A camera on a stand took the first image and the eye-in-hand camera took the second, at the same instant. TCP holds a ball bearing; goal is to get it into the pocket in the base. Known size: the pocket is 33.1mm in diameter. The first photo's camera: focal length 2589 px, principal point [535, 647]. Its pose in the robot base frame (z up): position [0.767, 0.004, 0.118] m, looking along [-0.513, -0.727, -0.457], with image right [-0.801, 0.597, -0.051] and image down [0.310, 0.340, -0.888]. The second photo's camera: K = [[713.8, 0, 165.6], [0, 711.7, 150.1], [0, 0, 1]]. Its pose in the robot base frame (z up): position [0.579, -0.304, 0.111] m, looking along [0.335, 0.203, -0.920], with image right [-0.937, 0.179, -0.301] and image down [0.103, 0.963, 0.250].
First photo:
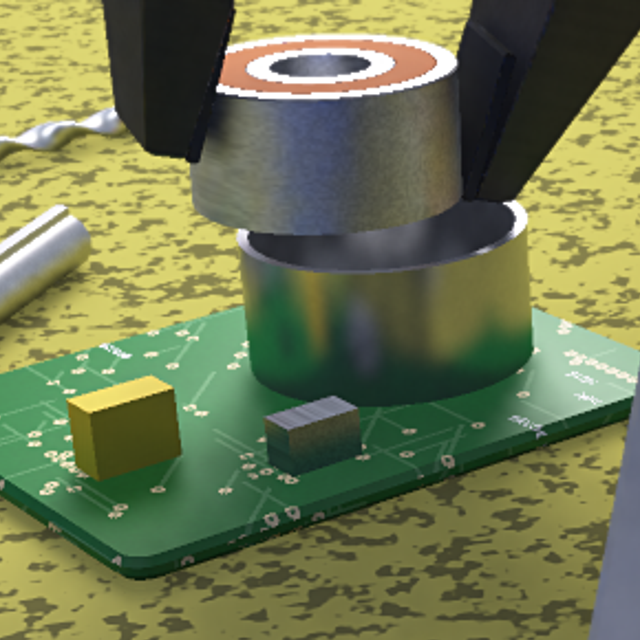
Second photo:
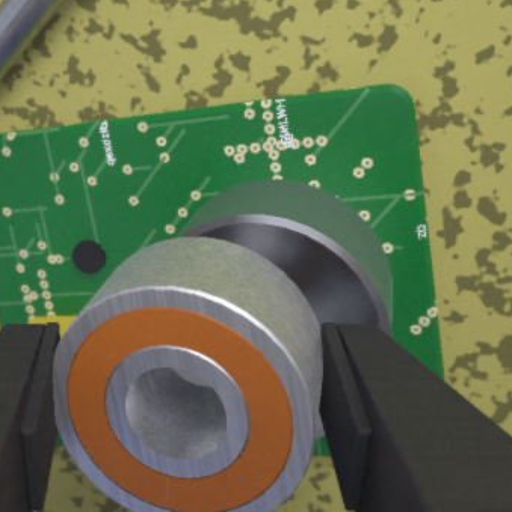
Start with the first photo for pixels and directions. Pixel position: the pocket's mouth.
[381, 225]
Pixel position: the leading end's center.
[328, 195]
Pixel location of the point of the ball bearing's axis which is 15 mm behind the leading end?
[320, 72]
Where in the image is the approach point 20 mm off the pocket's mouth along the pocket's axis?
[368, 65]
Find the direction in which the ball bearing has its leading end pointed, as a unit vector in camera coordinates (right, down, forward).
[0.02, 0.90, 0.44]
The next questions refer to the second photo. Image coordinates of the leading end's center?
[204, 346]
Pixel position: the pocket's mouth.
[260, 332]
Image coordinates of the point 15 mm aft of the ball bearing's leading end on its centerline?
[176, 410]
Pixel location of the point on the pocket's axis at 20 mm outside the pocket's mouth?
[229, 415]
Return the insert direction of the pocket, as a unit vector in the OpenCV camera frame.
[0.30, -0.25, 0.92]
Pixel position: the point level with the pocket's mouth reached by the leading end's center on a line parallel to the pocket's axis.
[213, 328]
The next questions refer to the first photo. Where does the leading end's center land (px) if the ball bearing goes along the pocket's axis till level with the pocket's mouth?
[331, 237]
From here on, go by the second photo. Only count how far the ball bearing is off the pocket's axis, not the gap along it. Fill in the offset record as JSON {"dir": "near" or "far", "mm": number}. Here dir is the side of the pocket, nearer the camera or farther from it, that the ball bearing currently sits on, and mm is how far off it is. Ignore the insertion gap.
{"dir": "far", "mm": 2.8}
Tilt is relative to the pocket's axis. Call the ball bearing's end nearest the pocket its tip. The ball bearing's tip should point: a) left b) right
b
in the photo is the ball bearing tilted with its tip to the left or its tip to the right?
left
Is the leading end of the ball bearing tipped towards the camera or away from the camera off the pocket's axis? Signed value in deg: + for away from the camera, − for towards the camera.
1
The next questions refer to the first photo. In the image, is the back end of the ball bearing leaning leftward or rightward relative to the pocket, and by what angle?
Rightward, 2°
